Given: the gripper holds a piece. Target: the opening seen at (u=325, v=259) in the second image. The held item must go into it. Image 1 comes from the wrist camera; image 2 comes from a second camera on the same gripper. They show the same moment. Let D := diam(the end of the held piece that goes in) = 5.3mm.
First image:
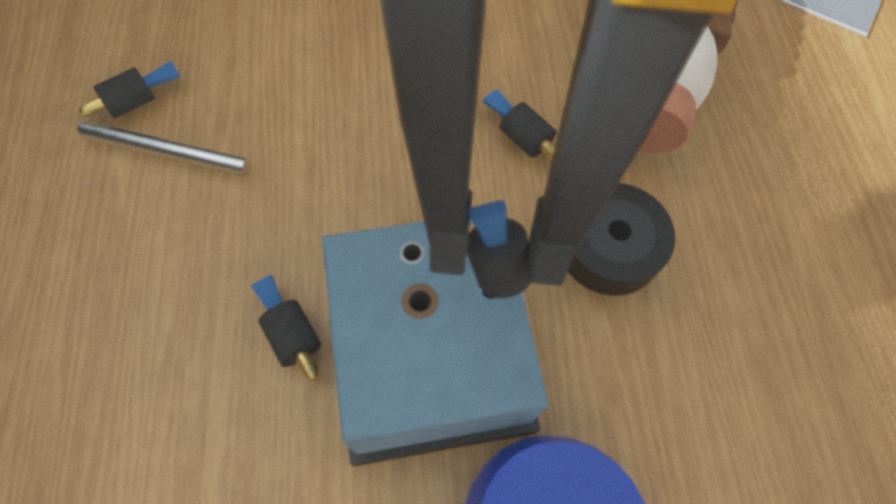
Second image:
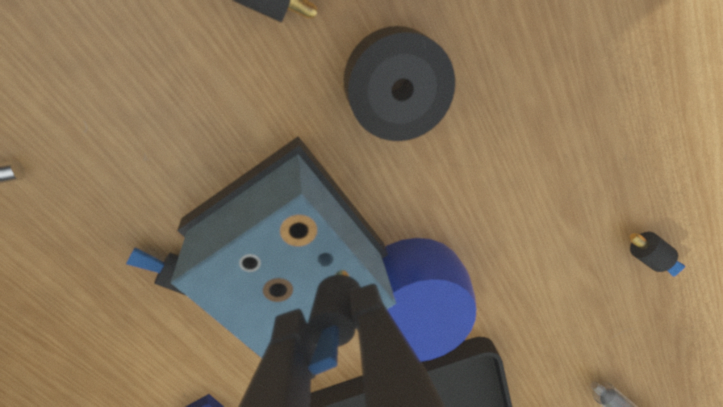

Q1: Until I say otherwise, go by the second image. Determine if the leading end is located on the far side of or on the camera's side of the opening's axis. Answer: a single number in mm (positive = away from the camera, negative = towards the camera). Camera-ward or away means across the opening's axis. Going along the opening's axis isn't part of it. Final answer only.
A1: 2

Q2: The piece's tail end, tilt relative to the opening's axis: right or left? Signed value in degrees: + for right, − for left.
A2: -14

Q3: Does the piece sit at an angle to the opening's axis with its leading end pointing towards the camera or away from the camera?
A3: away

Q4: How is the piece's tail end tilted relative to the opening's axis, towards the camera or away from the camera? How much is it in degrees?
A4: 2° towards

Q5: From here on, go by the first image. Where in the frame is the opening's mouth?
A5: (490, 289)

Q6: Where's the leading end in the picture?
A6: (509, 290)

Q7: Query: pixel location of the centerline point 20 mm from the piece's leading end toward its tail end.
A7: (500, 257)

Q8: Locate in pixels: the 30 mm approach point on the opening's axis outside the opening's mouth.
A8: (500, 248)

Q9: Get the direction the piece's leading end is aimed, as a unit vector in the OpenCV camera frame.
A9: [0.20, 0.49, 0.85]

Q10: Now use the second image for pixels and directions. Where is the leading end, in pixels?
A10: (342, 273)

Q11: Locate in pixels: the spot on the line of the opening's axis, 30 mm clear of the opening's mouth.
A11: (333, 315)

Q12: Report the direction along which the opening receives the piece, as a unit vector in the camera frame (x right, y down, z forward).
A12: [-0.15, -0.48, 0.86]

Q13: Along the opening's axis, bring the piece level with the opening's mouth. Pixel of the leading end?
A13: (340, 260)

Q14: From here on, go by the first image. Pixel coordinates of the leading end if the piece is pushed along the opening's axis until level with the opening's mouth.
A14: (506, 299)
